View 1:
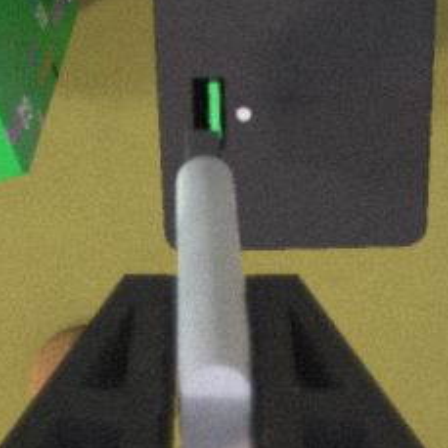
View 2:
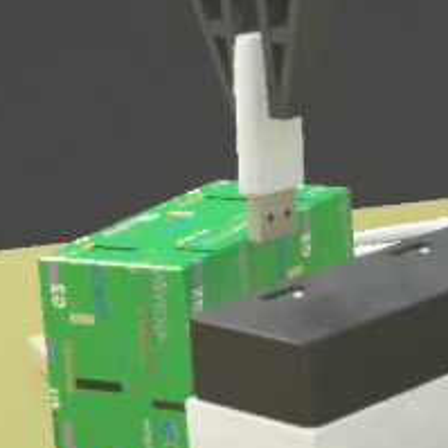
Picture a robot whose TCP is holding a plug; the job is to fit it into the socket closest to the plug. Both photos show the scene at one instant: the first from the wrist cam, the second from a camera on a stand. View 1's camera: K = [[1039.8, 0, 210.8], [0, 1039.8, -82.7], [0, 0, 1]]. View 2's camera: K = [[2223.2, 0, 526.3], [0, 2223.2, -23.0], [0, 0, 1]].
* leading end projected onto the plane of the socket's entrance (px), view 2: (278, 293)
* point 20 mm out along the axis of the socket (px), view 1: (208, 186)
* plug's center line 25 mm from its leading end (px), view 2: (270, 135)
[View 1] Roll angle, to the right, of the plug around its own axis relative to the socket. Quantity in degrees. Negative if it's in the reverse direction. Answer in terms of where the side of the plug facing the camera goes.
2
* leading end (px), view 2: (273, 237)
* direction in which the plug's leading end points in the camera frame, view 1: [-0.03, -0.29, 0.96]
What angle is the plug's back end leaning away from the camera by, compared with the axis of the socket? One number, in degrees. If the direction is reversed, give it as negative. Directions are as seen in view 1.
-1
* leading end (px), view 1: (202, 167)
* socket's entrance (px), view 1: (208, 114)
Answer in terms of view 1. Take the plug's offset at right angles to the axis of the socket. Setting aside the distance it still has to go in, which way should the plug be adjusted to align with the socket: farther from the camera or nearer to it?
Nearer
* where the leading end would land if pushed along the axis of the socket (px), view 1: (203, 118)
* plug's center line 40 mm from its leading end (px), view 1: (212, 366)
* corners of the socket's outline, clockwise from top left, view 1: (190, 77), (224, 76), (226, 150), (193, 150)
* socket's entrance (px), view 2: (283, 292)
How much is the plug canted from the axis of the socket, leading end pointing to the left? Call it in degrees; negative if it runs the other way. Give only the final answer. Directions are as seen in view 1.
2
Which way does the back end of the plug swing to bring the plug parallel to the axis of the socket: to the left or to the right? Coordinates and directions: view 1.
left
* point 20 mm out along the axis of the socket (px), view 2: (276, 212)
